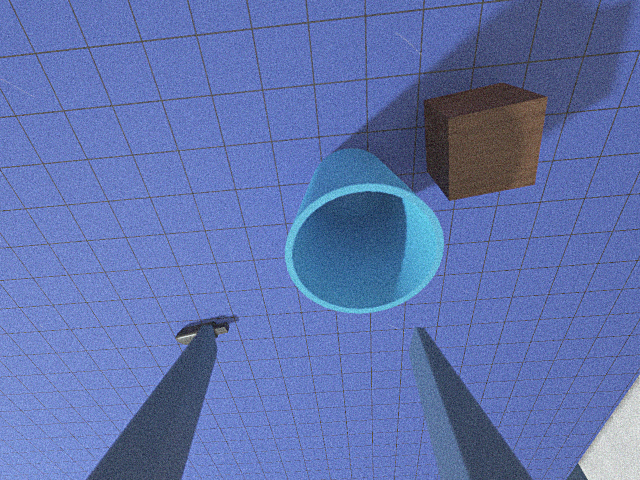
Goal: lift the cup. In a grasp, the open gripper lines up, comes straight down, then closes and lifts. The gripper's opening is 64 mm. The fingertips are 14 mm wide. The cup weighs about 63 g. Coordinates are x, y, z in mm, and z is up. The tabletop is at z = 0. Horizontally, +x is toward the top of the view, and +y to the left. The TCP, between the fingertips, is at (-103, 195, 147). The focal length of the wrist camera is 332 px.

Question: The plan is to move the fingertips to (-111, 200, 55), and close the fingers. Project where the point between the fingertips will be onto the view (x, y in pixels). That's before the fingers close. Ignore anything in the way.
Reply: (307, 219)

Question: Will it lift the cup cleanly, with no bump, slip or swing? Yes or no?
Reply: Yes
